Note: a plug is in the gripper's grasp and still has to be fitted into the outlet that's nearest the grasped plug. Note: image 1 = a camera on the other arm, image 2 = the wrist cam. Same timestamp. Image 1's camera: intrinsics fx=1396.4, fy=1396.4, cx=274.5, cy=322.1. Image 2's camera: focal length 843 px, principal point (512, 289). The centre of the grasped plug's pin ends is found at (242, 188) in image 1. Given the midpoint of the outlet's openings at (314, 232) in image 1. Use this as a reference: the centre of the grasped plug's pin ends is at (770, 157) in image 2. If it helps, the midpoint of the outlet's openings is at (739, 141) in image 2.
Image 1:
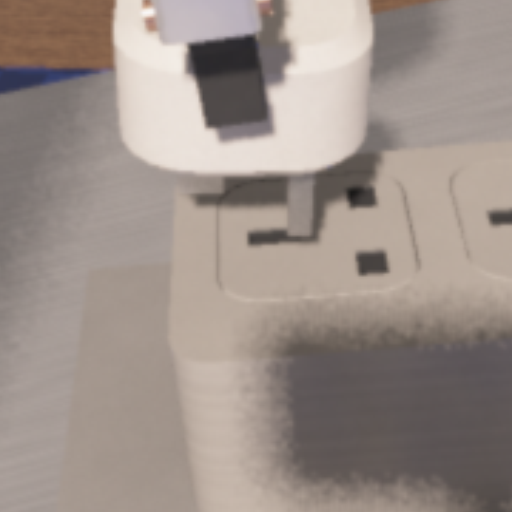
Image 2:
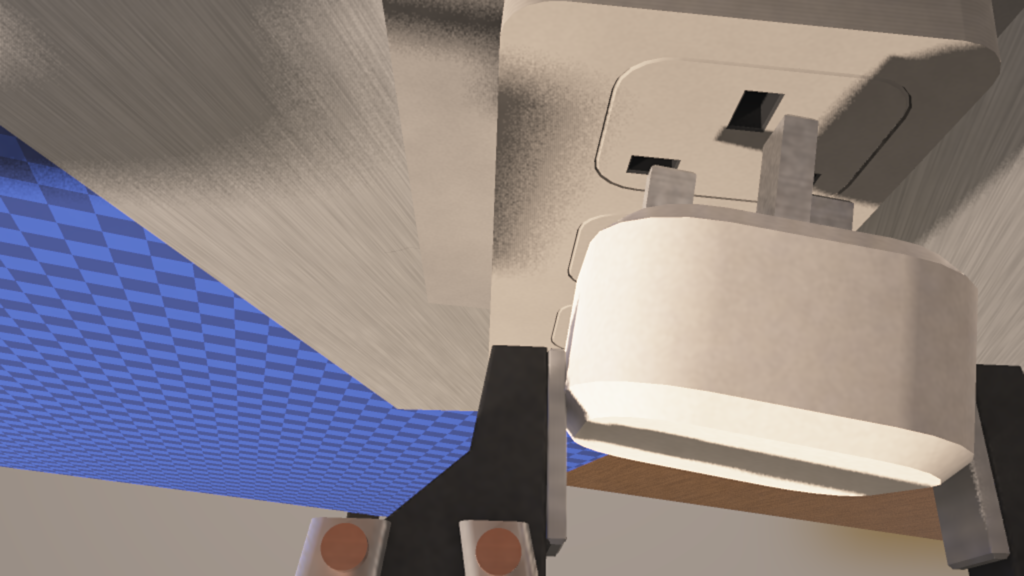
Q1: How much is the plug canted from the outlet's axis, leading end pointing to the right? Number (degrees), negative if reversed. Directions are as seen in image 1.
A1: -5.1
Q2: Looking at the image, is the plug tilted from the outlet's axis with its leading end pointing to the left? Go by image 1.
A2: yes
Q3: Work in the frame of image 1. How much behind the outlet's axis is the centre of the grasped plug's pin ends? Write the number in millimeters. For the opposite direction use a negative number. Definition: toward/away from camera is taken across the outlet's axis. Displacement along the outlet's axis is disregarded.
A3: 1
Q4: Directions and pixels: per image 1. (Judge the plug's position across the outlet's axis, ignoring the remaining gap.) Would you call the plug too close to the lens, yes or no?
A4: No
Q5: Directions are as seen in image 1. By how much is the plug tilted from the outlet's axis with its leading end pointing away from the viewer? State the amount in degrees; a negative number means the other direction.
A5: 5.3
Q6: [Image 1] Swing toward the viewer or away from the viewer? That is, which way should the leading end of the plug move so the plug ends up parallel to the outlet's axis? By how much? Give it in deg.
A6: toward, 5.3°
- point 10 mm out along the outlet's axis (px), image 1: (311, 185)
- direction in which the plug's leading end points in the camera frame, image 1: [-0.02, 0.75, 0.66]
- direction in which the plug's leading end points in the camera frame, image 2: [0.18, -0.94, 0.29]
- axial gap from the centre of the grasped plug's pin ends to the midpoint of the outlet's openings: 10 mm
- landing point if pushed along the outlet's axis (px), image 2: (768, 92)
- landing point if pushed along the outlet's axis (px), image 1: (247, 236)
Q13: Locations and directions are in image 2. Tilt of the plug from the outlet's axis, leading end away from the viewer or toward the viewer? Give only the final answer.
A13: toward
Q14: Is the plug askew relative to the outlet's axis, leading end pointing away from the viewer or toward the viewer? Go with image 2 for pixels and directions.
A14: toward
